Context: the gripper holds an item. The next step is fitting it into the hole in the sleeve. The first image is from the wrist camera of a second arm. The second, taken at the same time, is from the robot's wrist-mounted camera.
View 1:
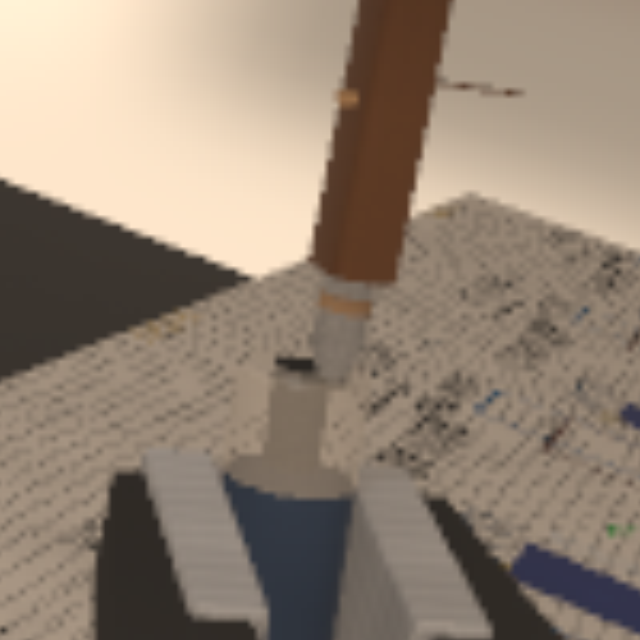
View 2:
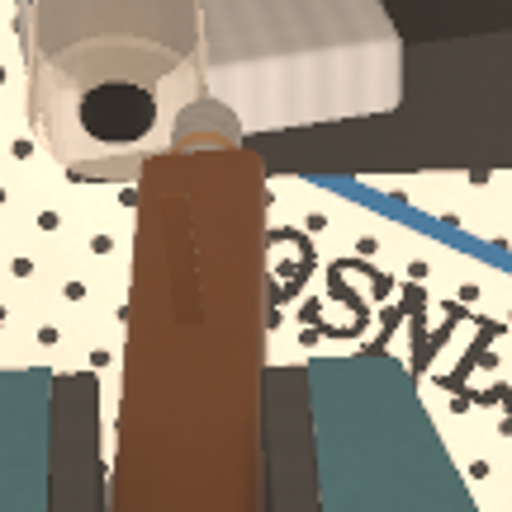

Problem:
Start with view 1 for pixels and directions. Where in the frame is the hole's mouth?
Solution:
(303, 365)
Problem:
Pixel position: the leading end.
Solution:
(330, 377)
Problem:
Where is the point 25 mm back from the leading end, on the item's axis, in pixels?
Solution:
(395, 49)
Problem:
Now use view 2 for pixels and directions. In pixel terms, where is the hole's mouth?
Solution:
(117, 113)
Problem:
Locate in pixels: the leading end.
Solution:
(207, 108)
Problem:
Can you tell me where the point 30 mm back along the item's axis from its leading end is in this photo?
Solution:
(191, 455)
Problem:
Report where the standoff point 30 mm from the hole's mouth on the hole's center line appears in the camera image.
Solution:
(119, 493)
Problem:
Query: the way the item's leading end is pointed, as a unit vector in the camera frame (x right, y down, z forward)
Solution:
[0.05, -0.54, 0.84]
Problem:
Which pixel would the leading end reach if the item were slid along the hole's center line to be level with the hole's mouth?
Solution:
(207, 101)
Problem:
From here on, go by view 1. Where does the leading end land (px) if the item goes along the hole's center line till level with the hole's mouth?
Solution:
(329, 386)
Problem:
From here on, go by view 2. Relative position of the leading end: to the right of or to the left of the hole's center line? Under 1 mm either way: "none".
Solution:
right
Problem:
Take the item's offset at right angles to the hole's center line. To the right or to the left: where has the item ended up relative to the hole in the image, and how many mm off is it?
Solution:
To the right, 5.0 mm
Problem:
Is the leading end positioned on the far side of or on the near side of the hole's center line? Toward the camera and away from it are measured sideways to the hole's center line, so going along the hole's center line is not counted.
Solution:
near side
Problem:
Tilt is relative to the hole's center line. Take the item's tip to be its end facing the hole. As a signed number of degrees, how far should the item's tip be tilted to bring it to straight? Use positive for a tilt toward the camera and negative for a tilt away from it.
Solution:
+4.2°
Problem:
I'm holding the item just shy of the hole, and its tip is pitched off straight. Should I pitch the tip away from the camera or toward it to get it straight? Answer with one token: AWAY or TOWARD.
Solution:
TOWARD
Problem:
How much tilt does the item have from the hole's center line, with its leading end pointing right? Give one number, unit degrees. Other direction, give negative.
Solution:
3.1
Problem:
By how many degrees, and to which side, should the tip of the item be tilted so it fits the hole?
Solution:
3.1° to the left
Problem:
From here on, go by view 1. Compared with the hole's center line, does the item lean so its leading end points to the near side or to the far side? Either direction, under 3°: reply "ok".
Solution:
near side
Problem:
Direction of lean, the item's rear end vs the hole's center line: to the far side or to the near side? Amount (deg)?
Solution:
far side, 4.2°
